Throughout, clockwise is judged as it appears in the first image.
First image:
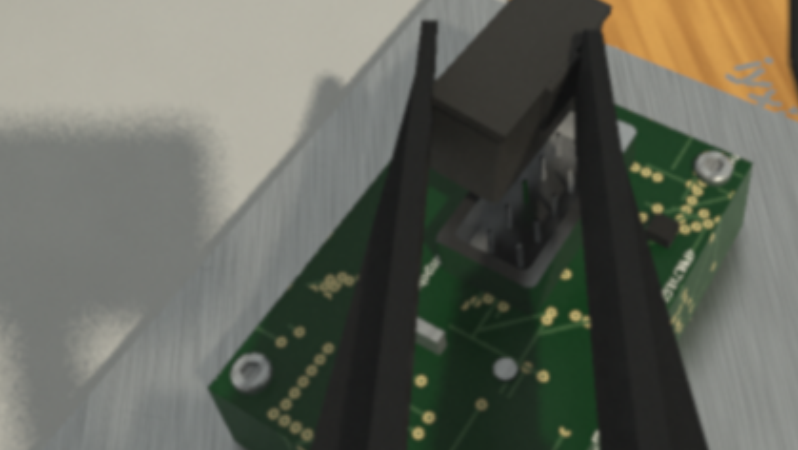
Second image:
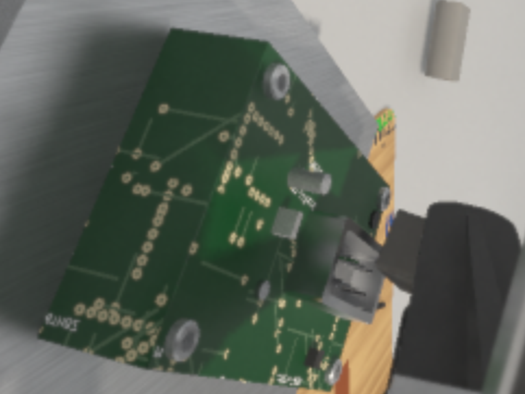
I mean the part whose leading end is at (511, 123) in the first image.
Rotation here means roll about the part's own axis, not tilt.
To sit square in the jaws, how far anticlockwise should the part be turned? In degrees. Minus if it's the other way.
31
